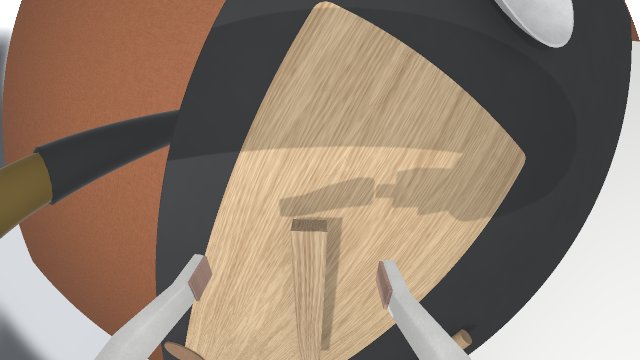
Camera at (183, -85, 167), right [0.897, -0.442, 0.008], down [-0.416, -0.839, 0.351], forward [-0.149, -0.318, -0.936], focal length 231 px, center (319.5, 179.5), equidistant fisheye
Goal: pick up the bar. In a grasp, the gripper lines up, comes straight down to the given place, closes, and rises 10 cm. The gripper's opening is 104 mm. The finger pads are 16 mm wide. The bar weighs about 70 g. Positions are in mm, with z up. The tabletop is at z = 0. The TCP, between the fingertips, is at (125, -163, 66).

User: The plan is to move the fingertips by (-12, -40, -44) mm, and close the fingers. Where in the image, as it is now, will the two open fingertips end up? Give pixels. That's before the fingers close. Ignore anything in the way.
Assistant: (247, 268) and (367, 270)

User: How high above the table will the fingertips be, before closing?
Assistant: 22 mm

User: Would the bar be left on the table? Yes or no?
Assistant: Yes

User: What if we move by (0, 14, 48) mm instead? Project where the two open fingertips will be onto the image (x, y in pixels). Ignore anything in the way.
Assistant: (158, 306) and (389, 325)

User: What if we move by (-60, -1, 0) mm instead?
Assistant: (161, 282) and (291, 301)

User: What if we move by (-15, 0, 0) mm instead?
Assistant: (194, 270) and (353, 279)

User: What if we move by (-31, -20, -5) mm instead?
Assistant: (202, 289) and (342, 298)

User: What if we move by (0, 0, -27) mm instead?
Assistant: (223, 241) and (369, 244)

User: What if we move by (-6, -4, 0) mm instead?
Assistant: (206, 271) and (369, 277)

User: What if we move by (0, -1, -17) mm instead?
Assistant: (219, 250) and (372, 253)

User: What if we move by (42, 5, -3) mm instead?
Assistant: (258, 236) and (436, 233)
